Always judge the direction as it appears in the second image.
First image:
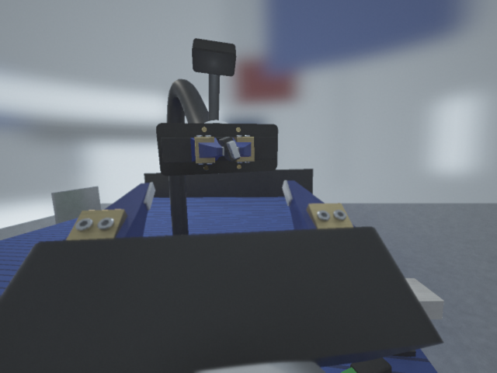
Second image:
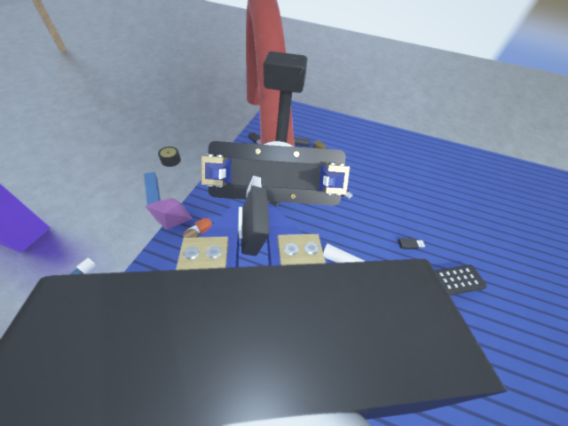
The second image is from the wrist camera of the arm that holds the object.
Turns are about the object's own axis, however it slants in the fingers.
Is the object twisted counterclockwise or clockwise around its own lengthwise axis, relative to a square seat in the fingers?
Clockwise
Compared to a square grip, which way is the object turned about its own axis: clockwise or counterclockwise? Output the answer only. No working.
Clockwise
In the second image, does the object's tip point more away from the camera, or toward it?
Away
